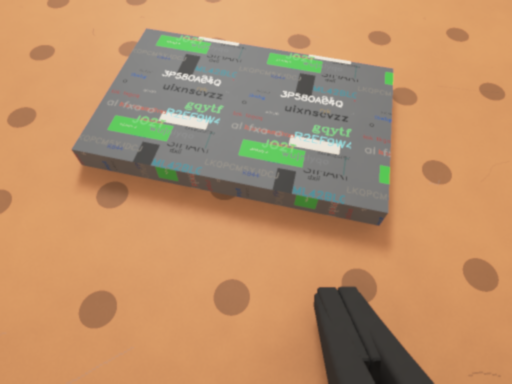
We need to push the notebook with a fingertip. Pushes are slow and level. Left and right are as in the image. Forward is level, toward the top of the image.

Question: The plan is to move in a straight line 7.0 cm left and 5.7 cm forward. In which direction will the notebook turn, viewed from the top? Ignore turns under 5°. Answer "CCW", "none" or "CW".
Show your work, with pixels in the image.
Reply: The push goes from [336, 297] to [157, 160].
In the image, it goes mostly left.
The center of mass is at [247, 113].
The push's line passes below the center of mass.
Pushing left, below the center of mass, turns it clockwise.
Answer: CW
